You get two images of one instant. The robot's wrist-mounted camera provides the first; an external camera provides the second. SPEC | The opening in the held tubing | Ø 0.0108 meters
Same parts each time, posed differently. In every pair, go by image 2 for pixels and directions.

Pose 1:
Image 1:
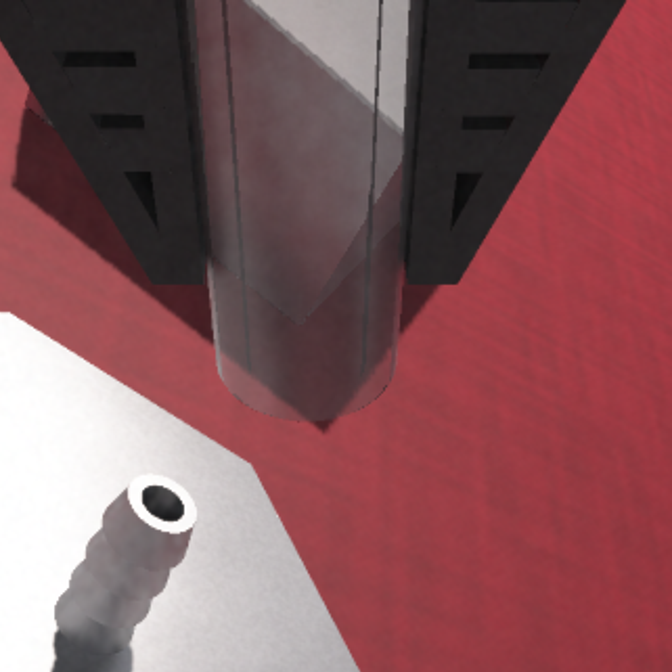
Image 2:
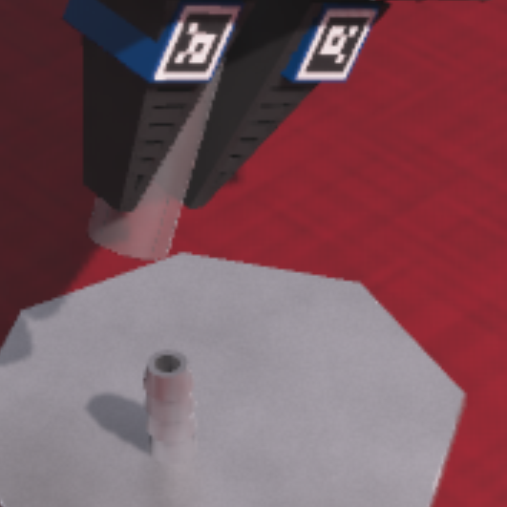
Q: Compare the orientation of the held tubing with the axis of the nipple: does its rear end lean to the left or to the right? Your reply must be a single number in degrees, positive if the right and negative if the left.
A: 19
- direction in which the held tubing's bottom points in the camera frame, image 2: [-0.22, 0.93, 0.29]

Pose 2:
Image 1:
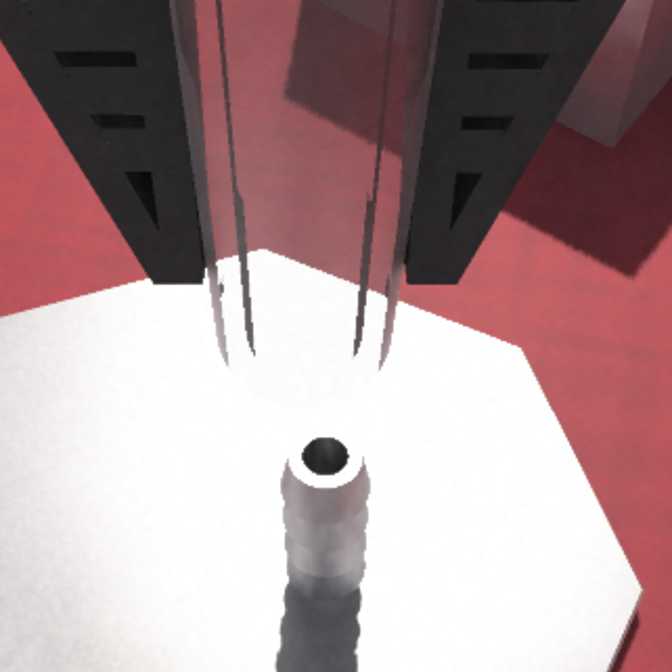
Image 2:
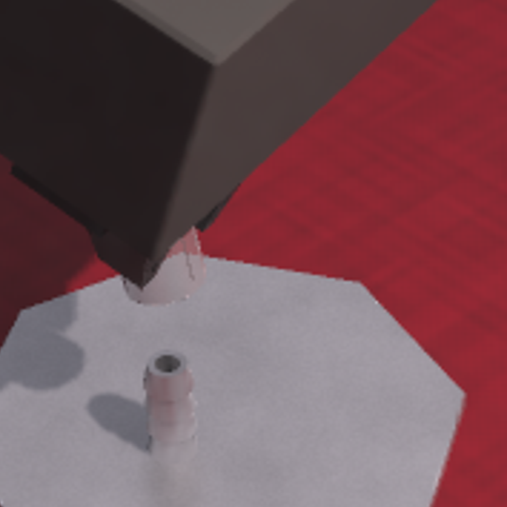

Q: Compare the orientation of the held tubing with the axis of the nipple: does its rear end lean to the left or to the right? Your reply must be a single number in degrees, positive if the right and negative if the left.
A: -9
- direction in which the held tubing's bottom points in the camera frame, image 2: [0.30, 0.83, 0.47]

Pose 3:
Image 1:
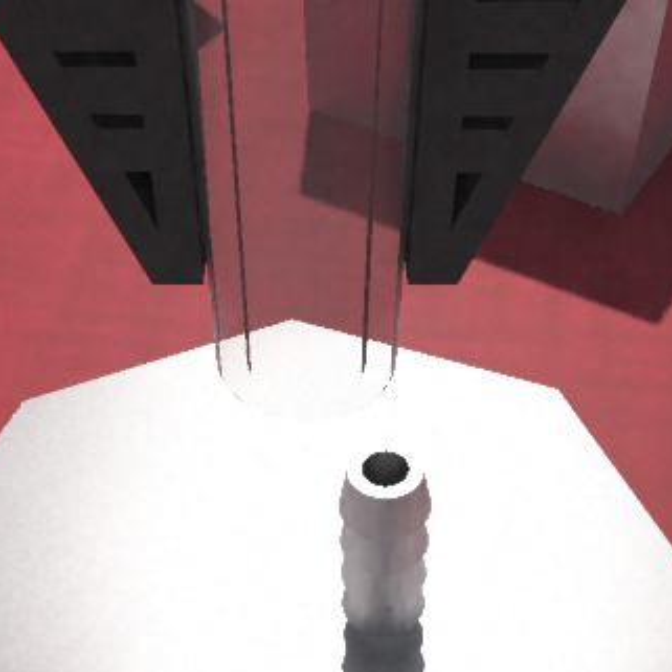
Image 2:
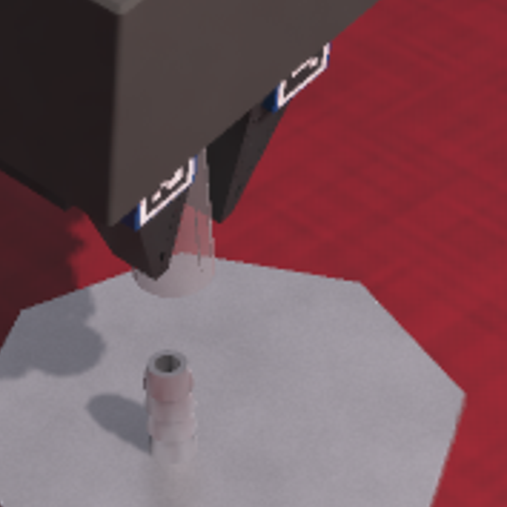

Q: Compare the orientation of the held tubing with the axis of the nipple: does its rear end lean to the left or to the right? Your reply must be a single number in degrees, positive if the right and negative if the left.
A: -1
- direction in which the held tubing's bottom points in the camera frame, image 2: [0.18, 0.78, 0.61]
